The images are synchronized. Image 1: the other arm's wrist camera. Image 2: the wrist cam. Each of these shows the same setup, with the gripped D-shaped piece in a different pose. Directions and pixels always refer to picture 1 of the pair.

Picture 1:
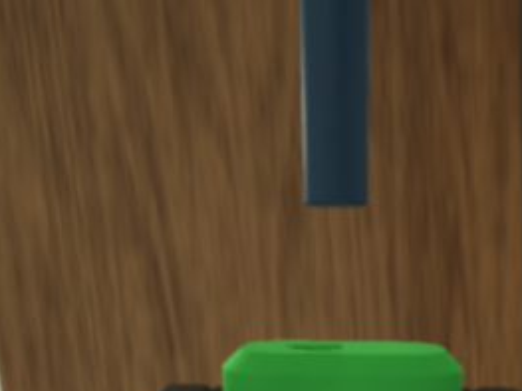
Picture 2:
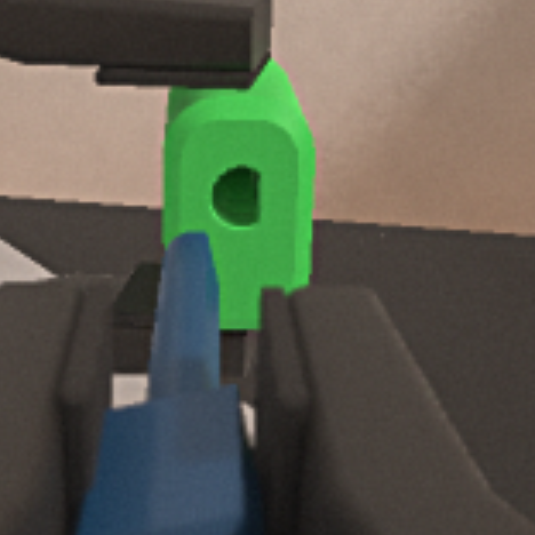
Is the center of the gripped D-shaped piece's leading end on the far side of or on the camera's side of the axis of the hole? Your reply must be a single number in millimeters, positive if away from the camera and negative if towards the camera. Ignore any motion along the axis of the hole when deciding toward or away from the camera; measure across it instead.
-5.9
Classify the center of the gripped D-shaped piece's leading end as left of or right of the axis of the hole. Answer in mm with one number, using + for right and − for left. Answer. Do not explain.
2.3
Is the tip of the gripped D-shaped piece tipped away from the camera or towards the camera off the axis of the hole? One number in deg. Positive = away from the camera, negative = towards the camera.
1
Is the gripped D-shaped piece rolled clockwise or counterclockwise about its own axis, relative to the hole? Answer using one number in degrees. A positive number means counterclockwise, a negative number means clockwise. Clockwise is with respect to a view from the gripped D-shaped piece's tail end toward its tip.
13
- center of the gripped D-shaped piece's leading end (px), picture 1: (335, 205)

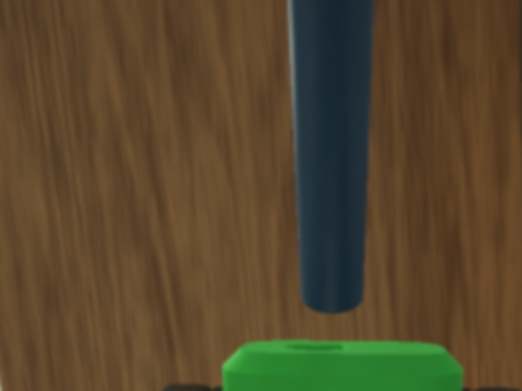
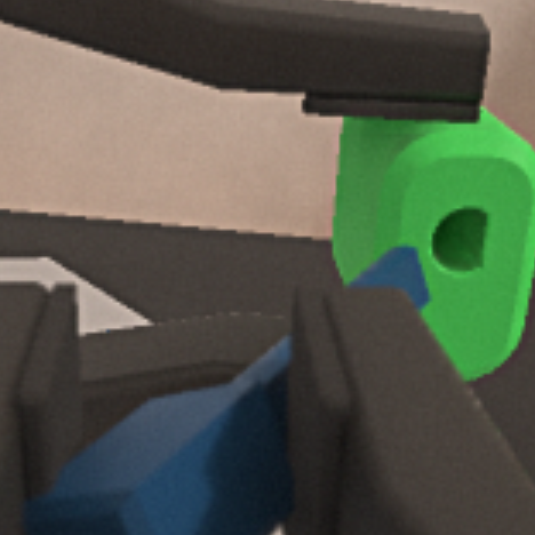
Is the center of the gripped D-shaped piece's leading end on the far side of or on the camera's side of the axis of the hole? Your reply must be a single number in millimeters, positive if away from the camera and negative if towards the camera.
-7.7
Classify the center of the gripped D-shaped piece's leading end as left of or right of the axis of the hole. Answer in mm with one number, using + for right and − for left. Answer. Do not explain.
1.9
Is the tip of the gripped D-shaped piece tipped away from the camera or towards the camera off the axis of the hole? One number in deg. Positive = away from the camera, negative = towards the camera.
29
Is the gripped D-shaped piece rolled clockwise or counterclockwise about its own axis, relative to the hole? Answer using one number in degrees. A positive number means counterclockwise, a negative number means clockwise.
24
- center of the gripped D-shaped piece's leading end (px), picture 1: (332, 298)

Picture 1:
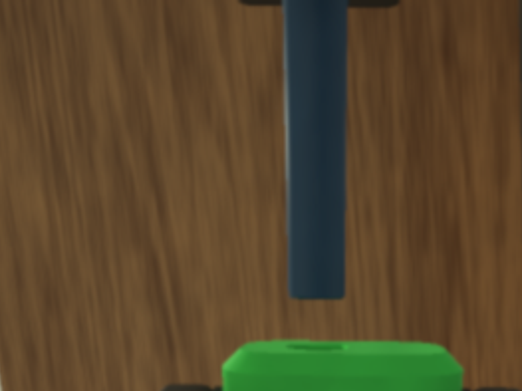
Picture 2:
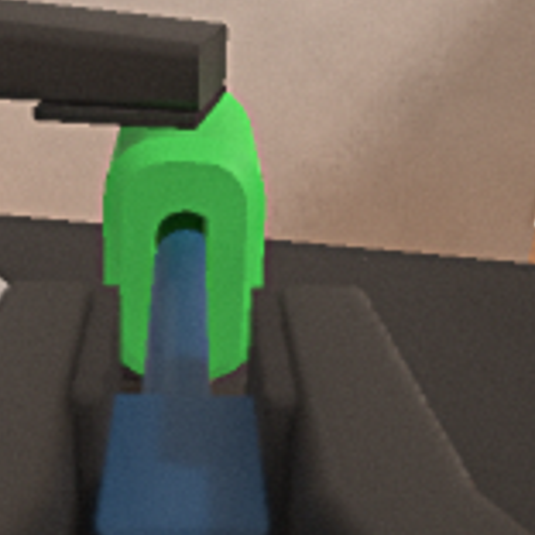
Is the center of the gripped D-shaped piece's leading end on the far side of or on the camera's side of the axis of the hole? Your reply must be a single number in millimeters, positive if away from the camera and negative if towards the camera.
0.0
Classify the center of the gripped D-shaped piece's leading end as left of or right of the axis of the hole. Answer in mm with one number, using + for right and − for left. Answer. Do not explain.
0.0
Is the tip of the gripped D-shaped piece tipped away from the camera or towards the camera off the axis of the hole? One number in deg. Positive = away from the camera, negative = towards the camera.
0
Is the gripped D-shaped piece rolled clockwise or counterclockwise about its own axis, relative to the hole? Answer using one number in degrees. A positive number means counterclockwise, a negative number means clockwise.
0
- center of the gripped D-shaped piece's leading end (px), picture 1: (316, 298)

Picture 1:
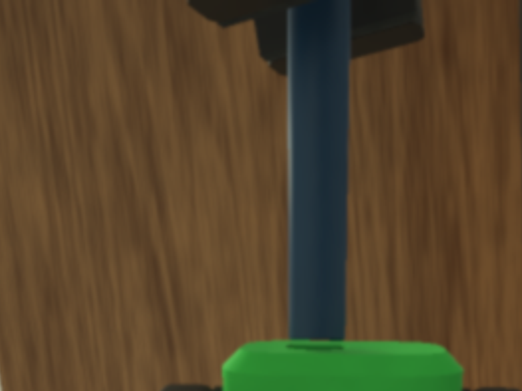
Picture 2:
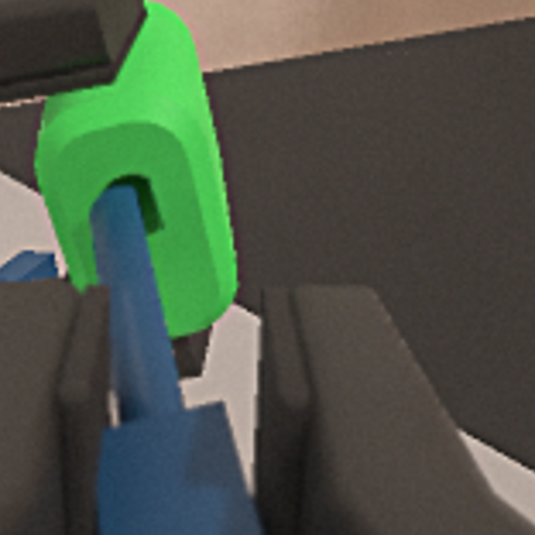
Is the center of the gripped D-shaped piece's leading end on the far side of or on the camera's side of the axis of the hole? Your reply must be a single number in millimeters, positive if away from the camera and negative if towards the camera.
-1.5
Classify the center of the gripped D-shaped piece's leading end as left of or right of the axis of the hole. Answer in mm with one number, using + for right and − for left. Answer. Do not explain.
0.1
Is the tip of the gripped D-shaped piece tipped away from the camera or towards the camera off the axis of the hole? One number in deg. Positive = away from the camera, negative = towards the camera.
-6
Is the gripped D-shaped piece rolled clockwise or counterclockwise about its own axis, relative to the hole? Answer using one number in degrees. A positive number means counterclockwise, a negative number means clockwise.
-2
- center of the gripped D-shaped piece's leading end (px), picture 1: (317, 340)

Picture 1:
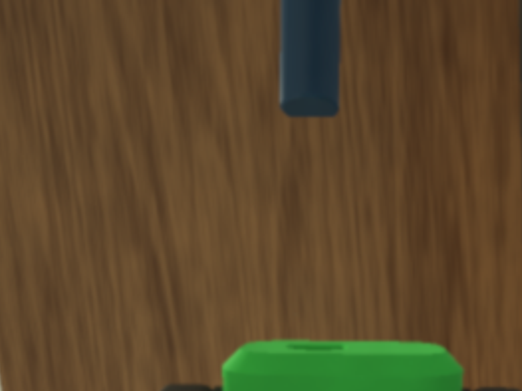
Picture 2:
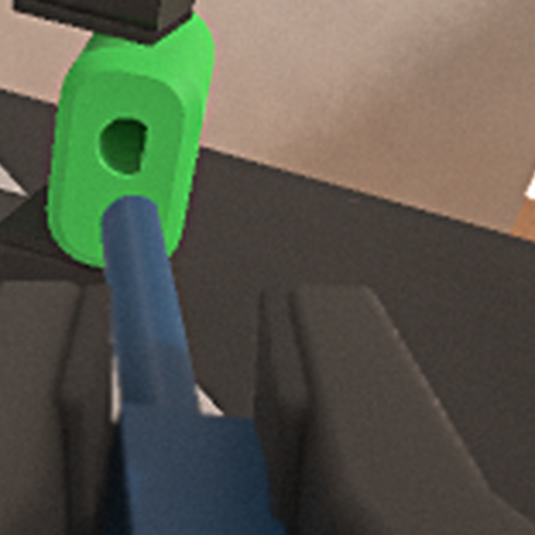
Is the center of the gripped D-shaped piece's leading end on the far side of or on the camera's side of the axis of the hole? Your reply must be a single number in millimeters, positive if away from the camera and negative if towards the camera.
4.0
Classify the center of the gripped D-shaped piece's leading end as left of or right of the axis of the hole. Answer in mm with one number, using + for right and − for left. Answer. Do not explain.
-0.8
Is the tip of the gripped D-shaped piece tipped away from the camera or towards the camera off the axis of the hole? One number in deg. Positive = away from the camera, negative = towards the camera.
-11
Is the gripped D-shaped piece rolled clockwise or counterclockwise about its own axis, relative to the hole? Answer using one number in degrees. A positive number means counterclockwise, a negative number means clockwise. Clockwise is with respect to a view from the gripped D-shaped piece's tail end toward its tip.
-2
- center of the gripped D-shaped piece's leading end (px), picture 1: (309, 110)
